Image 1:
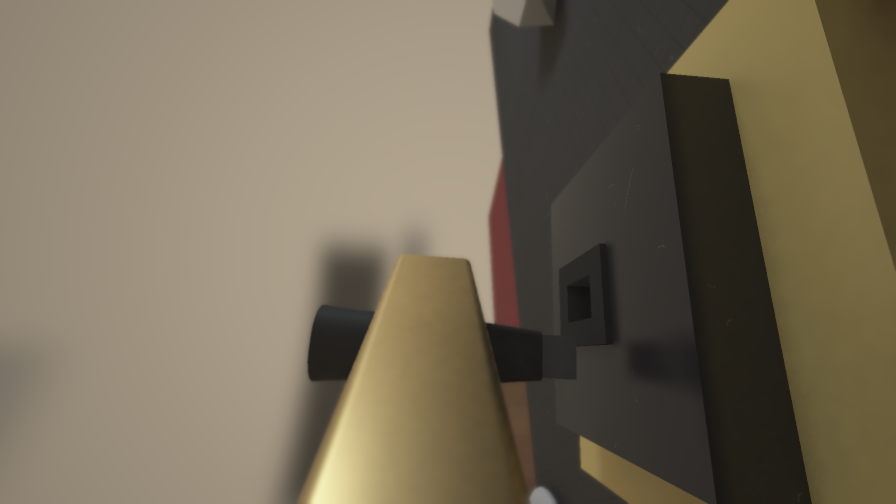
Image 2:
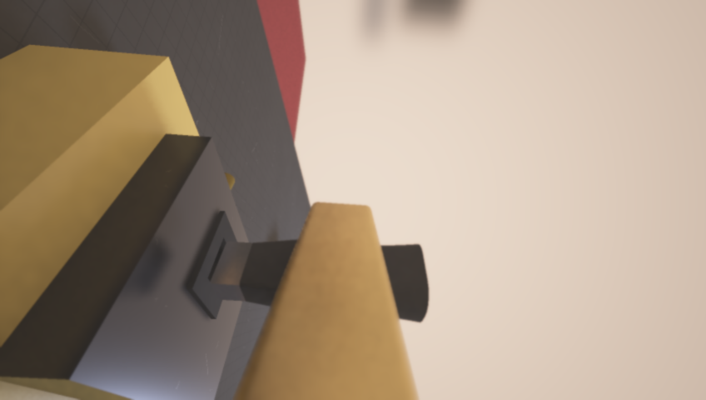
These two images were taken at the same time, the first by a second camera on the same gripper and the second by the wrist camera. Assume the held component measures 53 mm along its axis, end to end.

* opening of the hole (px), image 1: [578, 300]
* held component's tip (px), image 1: [565, 356]
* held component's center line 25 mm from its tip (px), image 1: [452, 349]
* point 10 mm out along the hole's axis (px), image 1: [539, 297]
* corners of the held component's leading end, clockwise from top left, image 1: [556, 336], [576, 337], [576, 378], [556, 372]
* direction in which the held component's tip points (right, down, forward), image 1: [1.00, 0.07, 0.04]
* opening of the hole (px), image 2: [220, 264]
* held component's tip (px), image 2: [222, 269]
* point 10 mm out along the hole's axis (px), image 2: [252, 266]
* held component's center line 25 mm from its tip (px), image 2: [316, 275]
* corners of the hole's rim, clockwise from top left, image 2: [223, 237], [231, 253], [217, 293], [207, 278]
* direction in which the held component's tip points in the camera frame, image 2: [-1.00, -0.07, -0.04]
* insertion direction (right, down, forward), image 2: [-1.00, -0.07, -0.04]
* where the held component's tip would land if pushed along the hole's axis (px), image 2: [195, 268]
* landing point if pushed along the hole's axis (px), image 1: [597, 357]

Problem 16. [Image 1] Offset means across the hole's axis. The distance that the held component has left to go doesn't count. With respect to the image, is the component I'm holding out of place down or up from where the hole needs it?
down

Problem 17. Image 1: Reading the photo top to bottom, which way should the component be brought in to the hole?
Toward the top

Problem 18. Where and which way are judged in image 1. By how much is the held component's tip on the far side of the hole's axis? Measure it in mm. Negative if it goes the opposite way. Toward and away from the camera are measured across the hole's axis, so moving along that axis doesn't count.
-10.1

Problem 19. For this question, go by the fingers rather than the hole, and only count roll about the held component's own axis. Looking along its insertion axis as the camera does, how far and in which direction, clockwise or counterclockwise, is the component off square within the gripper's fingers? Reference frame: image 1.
It's 28.8° counterclockwise off square in the fingers.

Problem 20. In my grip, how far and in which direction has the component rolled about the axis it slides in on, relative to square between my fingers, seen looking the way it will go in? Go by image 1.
28.8° counterclockwise

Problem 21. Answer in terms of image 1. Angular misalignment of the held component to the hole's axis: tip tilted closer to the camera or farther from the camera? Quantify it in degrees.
0.0 deg

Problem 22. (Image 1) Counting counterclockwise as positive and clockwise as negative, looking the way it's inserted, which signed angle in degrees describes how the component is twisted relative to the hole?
-3.4°
